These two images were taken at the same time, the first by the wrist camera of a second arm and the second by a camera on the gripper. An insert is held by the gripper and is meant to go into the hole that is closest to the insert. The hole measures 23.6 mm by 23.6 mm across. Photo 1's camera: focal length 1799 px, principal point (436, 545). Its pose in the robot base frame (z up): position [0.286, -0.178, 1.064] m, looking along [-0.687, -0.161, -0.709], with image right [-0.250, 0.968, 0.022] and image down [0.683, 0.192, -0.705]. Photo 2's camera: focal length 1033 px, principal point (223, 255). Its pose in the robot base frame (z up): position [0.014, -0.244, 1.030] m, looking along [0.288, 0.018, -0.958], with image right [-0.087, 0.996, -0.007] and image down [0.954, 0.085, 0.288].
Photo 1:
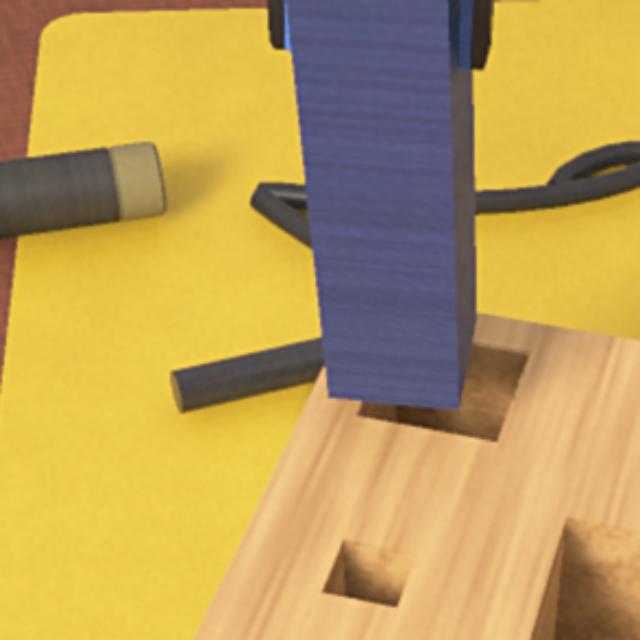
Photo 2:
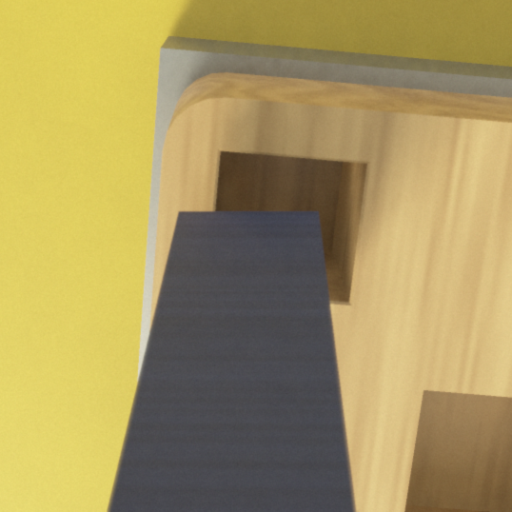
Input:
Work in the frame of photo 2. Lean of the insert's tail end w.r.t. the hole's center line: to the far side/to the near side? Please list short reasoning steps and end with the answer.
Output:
If it were straight, the insert would be seen about 18° from end-on
It's seen about 24° from end-on
Its tail end leans 24 - 18 = 6° to the far side, so its tip points to the near side
=> Far side
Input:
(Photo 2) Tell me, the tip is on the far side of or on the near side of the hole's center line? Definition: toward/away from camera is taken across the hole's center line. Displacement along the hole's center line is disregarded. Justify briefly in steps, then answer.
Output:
Photo 2: tip at (248, 275), hole at (286, 228)
Photo 1: tip at (404, 357), hole at (445, 383)
Let g be the gap along the axis, d the offset away from photo 2's camera, and s the offset to the right in photo 2
s ≈ -6.8 mm
In photo 2 it looks 6.0 mm out along the axis: 0.27 g + 0.96 d + 0.07 s = 6.0
In photo 1 it looks 4.0 mm out along the axis: 0.77 g - 0.64 d - 0.01 s = 4.0
Solving: g = 8.7 mm, d = 4.3 mm
=> Far side
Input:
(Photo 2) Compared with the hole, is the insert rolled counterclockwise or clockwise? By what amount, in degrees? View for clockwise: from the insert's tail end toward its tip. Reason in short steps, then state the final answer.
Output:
Across its tip, its midline runs from (180, 275) to (317, 275)
Matched to the hole, that would run from (180, 269) to (316, 281)
So it's rolled about 6° counterclockwise
=> 6° counterclockwise
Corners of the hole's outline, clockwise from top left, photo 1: (396, 329), (528, 352), (497, 440), (358, 414)
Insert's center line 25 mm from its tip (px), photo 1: (397, 240)
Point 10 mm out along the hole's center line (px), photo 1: (446, 336)
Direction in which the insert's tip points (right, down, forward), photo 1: [0.03, 0.64, 0.77]
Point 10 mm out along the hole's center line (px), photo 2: (289, 246)
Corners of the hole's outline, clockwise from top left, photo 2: (220, 151), (367, 164), (349, 303), (208, 291)
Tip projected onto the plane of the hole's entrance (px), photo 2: (247, 259)
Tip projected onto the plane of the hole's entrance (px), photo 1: (403, 398)
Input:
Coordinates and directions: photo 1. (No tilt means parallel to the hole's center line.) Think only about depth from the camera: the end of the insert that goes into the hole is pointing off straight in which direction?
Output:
Away from the camera
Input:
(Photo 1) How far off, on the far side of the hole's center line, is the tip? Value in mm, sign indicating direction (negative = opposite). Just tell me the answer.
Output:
-4.2
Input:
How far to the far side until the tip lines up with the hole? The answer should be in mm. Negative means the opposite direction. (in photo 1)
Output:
4.2
